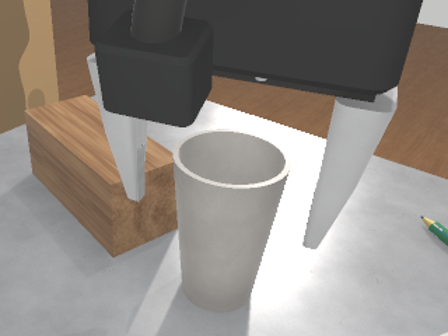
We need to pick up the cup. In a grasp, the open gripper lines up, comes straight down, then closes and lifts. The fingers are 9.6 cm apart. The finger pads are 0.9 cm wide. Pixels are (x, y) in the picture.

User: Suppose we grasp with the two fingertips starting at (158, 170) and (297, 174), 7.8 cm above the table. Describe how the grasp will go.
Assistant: It slips out as the fingers close.
